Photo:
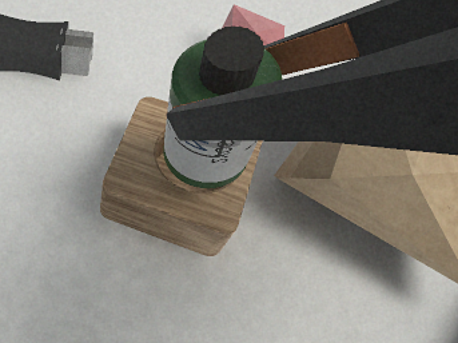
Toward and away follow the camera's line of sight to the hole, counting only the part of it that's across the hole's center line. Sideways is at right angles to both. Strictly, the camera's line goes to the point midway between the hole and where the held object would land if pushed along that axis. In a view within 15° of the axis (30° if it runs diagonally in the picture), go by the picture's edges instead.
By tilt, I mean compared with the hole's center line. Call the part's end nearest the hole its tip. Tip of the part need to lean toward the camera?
Yes

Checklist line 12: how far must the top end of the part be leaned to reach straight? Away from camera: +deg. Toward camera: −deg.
7°

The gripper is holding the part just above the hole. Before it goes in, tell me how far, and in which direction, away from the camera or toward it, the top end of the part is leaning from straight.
7 degrees, toward the camera

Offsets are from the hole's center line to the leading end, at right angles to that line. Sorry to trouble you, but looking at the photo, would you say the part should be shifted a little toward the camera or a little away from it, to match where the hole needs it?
away

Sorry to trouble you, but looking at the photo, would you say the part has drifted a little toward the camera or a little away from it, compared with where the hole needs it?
toward

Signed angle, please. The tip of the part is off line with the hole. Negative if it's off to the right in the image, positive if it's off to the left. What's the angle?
-4°

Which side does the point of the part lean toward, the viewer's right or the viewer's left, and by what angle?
The viewer's right, 4°

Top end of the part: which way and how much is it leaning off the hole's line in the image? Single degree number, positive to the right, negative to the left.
-4°
